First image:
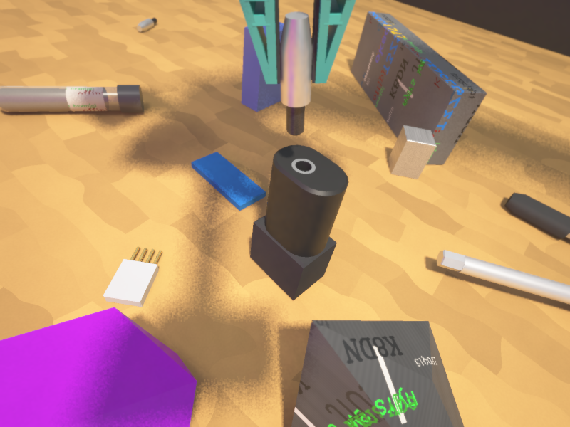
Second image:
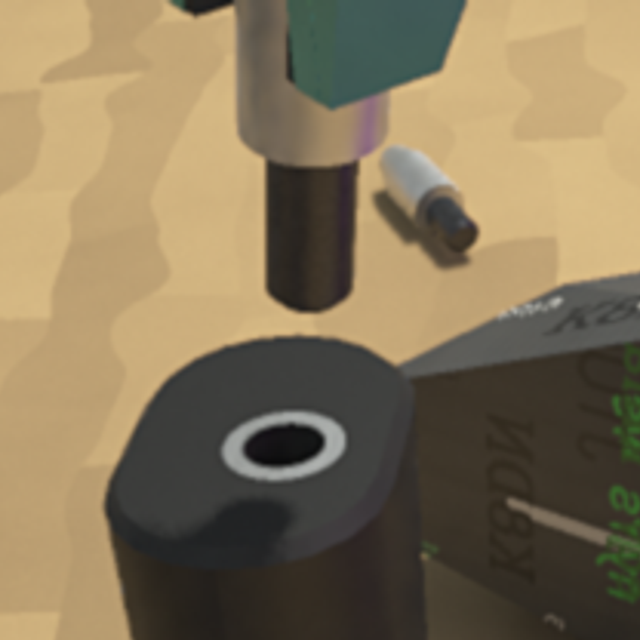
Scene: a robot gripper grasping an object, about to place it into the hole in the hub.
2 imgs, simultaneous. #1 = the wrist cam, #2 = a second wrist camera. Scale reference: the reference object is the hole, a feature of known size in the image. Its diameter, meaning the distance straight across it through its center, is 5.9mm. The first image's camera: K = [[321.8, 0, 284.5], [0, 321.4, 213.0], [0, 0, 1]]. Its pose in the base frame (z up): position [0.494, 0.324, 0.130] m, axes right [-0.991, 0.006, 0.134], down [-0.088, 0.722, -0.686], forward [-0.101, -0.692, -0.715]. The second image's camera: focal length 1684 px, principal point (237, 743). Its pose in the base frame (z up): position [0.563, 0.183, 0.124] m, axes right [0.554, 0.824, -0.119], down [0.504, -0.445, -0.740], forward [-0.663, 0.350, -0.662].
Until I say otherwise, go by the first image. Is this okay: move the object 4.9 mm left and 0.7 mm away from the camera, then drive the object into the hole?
Not yet. That move goes the wrong way. Swing the object's top 8 deg right and 3 deg away from the camera, pivoting on its tip. Move the object 4.9 mm right and 0.7 mm away from the camera. Then slide it straight in.

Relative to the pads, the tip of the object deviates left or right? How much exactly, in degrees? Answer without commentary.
0 deg
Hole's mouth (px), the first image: (303, 166)
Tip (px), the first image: (295, 132)
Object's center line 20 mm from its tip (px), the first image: (296, 68)
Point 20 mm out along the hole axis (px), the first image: (315, 113)
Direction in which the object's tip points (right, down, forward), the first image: [0.01, 0.67, 0.74]
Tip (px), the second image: (308, 296)
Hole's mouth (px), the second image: (284, 445)
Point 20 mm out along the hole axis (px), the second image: (250, 162)
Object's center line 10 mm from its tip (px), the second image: (312, 144)
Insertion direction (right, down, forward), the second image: [0.12, 0.74, 0.66]
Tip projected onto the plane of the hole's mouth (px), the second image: (326, 474)
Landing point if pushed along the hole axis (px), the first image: (289, 164)
